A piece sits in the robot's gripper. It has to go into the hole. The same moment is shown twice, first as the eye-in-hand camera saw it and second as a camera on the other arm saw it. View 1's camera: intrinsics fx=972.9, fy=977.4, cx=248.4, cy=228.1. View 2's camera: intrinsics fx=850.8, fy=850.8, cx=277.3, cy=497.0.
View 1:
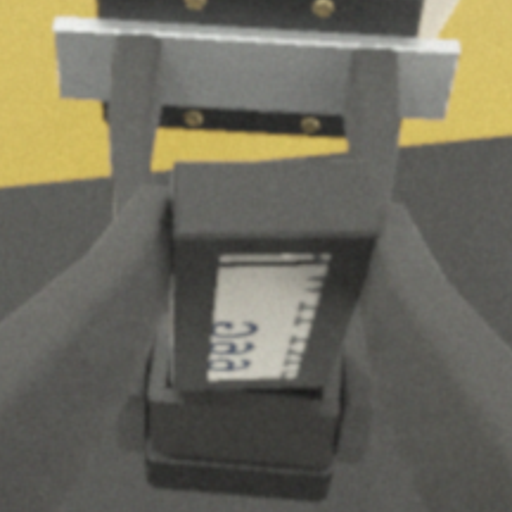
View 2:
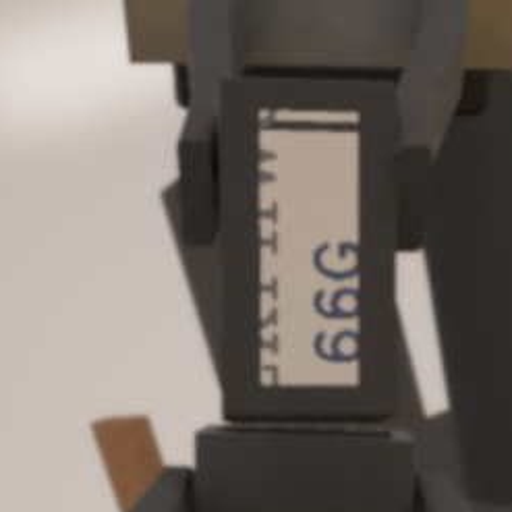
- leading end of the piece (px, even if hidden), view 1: [247, 357]
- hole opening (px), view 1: [246, 362]
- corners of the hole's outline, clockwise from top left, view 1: [173, 326], [325, 338], [323, 401], [164, 387]
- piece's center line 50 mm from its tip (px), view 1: [276, 196]
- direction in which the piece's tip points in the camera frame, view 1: [-0.08, 0.53, 0.85]
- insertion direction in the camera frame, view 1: [-0.04, 0.64, 0.76]
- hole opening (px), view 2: [305, 431]
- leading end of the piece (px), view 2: [305, 420]
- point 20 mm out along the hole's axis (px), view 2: [309, 300]
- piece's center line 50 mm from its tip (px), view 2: [304, 96]
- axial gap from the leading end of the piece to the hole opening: 2 mm
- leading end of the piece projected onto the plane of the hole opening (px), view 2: [305, 431]
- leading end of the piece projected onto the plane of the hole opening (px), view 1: [246, 362]
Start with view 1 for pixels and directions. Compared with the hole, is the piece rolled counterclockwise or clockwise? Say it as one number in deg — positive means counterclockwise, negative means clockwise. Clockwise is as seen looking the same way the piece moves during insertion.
8
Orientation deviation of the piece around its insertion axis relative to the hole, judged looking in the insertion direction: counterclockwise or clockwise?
counterclockwise
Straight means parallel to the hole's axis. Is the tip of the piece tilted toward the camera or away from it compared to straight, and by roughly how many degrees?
Away from the camera, 8°
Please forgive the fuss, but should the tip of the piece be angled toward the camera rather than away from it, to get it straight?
Yes
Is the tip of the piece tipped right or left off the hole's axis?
left
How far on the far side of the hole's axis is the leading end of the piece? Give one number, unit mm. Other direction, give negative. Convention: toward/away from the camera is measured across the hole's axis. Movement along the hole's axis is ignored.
0
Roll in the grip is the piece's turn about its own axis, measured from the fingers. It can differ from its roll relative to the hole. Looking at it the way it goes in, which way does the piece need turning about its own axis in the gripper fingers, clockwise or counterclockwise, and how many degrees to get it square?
8° clockwise
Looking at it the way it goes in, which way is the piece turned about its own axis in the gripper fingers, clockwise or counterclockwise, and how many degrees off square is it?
8° counterclockwise
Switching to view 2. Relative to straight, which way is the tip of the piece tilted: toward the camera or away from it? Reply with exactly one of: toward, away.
toward
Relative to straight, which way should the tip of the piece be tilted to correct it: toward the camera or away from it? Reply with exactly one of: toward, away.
away
